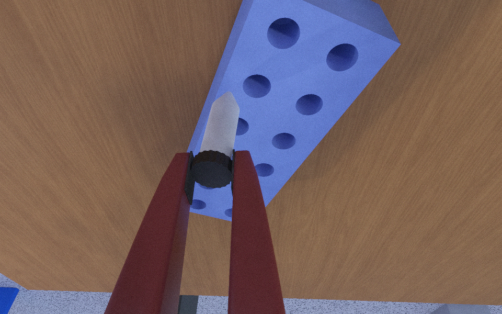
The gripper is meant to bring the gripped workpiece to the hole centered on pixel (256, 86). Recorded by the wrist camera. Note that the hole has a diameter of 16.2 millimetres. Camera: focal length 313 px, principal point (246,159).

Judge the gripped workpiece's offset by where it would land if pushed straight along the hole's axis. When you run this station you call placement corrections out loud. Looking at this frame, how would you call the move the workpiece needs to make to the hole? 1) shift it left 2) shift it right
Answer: 2
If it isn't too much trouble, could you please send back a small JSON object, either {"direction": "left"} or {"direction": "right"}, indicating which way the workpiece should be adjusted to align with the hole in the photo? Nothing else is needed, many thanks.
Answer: {"direction": "right"}
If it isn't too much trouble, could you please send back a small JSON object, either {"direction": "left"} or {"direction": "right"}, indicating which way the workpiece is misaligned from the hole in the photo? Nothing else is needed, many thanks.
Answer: {"direction": "left"}
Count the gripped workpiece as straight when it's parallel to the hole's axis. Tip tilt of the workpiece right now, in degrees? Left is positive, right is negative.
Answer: -3°
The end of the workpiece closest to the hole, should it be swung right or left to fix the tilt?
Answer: It should be swung left.
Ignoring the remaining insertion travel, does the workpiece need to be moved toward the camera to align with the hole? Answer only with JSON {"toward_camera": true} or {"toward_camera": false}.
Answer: {"toward_camera": true}
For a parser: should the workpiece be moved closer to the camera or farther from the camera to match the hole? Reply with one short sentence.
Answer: It should be moved closer to the camera.
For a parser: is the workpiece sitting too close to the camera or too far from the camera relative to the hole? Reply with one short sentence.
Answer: It is too far from the camera.
